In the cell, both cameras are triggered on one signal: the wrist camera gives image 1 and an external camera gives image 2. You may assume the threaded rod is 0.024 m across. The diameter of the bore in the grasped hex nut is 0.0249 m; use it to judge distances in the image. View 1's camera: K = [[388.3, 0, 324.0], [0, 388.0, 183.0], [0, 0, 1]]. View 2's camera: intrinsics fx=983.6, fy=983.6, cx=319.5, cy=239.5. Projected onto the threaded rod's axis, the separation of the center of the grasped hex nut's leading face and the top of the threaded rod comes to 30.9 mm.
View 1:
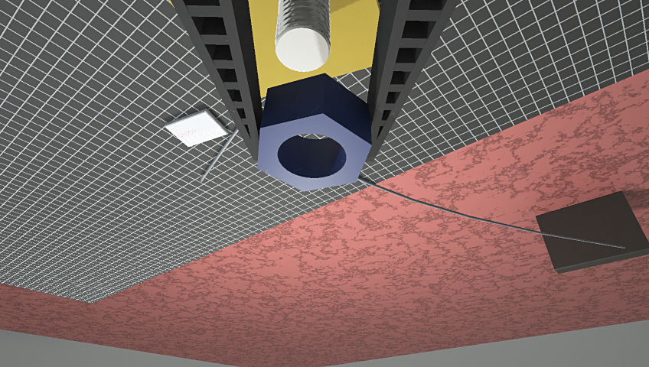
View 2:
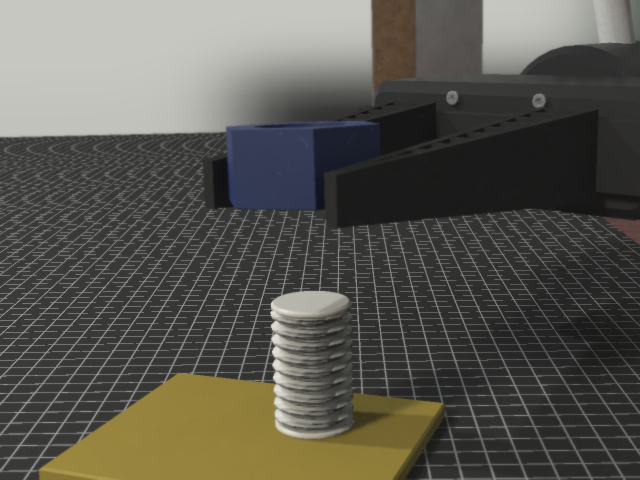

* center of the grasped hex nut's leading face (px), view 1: (314,117)
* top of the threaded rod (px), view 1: (302,50)
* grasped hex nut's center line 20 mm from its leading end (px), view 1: (312,156)
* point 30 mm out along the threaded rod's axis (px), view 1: (301,101)
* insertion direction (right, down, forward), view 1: [-0.01, -0.83, 0.56]
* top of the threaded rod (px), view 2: (310,301)
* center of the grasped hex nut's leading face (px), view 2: (303,200)
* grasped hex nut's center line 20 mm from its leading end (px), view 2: (300,126)
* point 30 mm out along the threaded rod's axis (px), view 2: (307,197)
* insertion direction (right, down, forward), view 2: [0.03, 0.98, 0.22]
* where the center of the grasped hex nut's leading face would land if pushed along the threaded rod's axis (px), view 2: (306,310)
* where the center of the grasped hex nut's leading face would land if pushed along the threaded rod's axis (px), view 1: (315,65)

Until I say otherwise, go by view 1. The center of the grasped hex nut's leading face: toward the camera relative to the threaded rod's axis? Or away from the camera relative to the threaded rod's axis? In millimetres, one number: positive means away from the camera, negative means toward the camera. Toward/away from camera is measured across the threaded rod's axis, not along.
+7.5

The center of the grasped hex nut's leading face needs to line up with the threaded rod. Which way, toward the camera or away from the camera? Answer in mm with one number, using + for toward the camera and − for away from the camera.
+7.5

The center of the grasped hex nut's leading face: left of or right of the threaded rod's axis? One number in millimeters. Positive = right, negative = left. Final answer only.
+5.4

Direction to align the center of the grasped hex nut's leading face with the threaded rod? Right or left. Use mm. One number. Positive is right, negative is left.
-5.4

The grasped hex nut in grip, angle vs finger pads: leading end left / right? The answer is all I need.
right

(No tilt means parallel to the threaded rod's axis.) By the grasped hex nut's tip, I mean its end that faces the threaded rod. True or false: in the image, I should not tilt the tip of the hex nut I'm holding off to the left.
False

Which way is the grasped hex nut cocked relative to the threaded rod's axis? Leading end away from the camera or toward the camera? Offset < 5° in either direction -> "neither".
neither

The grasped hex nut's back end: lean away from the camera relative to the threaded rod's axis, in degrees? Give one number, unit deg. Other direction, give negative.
-2

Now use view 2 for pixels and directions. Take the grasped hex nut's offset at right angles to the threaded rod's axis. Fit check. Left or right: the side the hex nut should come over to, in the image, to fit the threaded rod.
Right
